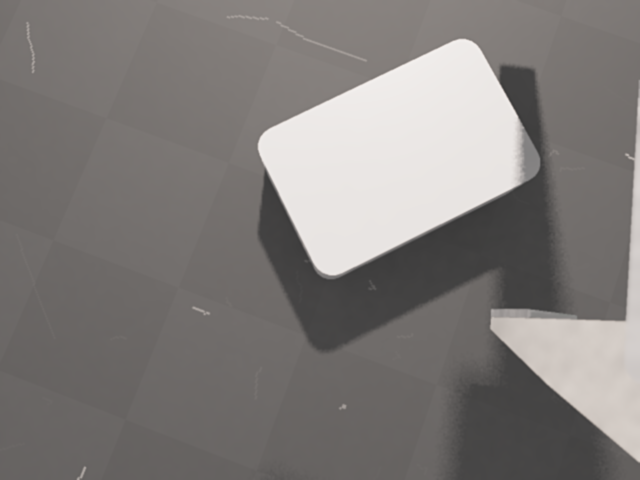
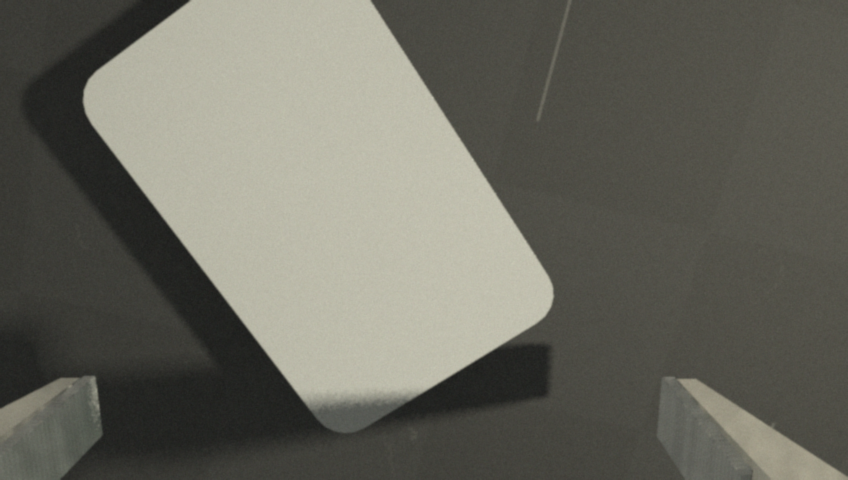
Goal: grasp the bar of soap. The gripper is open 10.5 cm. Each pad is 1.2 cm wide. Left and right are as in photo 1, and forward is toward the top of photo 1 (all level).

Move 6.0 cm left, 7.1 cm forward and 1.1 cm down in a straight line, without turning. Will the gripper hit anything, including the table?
Yes
